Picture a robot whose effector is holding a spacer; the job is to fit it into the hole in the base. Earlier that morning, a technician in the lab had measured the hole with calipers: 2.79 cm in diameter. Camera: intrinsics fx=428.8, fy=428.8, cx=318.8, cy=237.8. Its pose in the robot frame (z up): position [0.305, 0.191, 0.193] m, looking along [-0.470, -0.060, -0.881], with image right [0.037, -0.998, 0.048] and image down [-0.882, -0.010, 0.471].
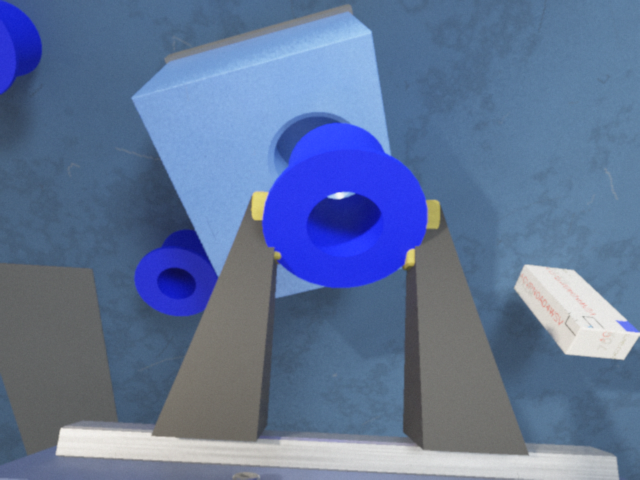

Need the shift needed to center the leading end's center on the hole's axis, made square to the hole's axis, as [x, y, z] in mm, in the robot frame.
[-5.1, 4.3, -0.4]
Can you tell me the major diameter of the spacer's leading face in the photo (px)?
99
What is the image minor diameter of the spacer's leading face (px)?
89
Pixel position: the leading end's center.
[337, 171]
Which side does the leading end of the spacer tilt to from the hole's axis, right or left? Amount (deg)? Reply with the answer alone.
3.1° right
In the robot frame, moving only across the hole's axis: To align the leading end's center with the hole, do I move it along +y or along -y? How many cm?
0.4 cm +y
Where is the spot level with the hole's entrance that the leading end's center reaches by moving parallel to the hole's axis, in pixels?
[331, 146]
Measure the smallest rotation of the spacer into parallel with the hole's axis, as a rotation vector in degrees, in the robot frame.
[3, 2, 0]
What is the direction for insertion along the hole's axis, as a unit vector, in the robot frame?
[0.09, 0.03, -1.00]
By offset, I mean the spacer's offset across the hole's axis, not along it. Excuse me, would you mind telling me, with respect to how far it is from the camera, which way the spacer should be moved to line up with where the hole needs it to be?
Farther from the camera
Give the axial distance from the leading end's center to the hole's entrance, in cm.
1.9
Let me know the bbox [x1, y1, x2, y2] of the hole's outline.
[273, 118, 360, 199]
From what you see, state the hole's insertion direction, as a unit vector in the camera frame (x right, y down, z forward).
[-0.07, -0.55, 0.83]
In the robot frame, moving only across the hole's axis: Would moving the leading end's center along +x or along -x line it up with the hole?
-x
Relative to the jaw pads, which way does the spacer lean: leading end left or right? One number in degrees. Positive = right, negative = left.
-3.1
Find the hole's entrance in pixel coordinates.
[317, 161]
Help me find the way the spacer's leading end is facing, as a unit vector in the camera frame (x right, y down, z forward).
[-0.02, -0.58, 0.81]
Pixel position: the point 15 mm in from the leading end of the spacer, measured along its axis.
[341, 198]
